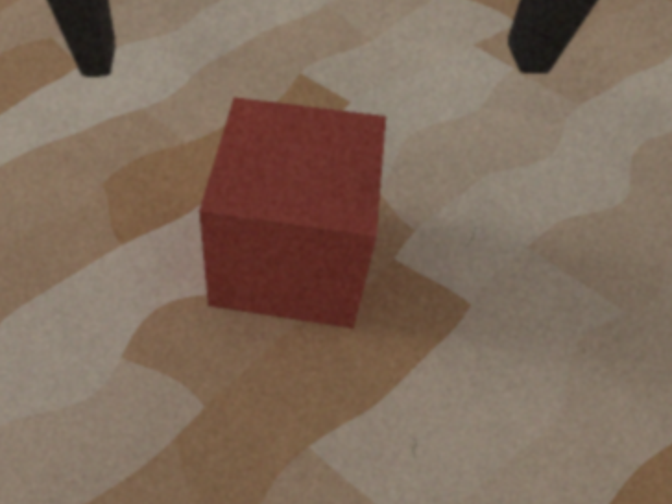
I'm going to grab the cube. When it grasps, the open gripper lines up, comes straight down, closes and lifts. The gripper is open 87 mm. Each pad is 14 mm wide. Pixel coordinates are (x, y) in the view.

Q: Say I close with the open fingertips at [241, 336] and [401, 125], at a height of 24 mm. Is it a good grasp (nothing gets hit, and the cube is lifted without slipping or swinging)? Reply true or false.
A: true
